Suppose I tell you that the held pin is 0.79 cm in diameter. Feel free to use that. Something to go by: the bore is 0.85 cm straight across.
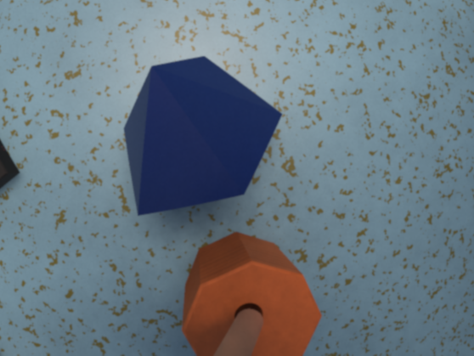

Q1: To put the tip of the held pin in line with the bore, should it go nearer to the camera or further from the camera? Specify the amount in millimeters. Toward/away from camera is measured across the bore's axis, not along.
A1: 0 mm

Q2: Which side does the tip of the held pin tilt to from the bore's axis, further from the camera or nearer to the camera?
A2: further

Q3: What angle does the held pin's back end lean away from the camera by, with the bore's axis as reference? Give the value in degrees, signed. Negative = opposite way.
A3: -7

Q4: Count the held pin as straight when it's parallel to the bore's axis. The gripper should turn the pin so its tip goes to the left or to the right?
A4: So the tip goes to the left.

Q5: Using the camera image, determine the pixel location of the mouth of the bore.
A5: [248, 315]

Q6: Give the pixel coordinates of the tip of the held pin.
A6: [250, 319]

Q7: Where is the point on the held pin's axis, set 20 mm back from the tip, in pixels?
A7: [234, 352]

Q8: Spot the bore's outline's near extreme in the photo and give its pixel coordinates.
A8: [244, 303]

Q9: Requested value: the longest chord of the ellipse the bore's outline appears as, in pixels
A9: 29 px

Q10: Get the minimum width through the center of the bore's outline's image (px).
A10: 24 px

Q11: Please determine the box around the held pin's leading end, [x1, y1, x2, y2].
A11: [239, 310, 260, 328]

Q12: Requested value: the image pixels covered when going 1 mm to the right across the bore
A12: 3.4

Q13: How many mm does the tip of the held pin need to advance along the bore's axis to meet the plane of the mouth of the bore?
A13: 3 mm

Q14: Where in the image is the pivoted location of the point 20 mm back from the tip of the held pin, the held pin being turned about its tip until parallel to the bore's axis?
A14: [262, 354]

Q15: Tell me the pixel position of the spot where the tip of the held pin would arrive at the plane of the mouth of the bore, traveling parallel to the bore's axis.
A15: [248, 315]
